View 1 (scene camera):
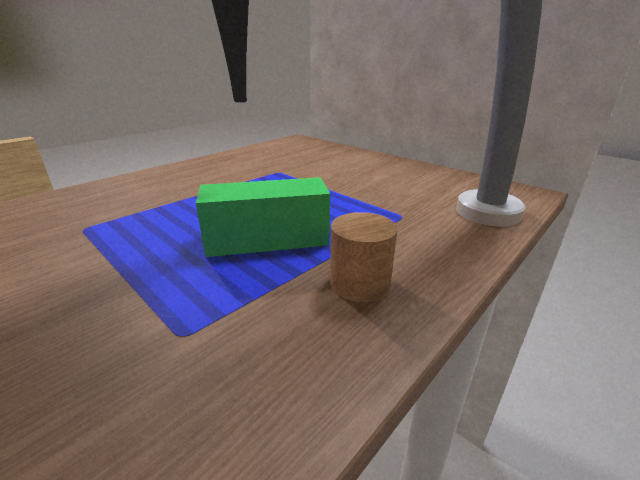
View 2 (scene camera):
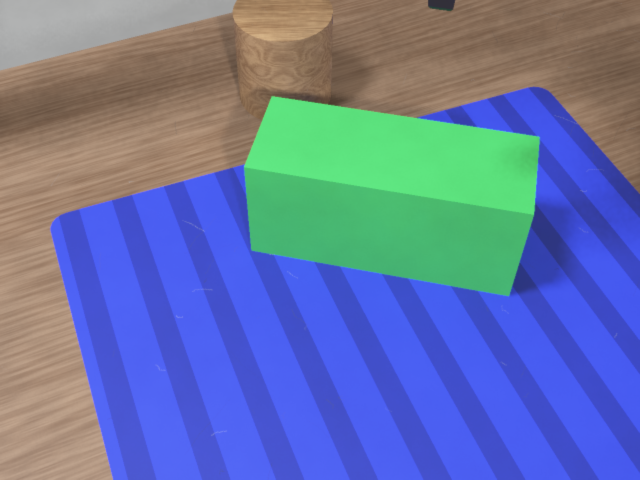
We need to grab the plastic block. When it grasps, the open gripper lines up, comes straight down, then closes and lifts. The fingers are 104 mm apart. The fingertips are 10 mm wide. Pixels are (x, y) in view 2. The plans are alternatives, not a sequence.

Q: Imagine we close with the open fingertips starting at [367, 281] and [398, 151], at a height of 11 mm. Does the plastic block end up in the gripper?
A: Yes

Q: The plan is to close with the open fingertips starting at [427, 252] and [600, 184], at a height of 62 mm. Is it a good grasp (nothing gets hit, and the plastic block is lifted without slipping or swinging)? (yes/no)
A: no

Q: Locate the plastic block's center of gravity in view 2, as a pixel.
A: [389, 195]

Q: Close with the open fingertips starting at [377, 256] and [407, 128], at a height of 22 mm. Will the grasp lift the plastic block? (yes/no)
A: yes

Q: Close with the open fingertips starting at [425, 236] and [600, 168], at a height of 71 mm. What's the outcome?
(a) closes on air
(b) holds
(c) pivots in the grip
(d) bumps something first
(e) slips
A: a

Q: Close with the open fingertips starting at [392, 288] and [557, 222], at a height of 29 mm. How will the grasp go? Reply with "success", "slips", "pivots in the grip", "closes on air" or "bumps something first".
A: slips
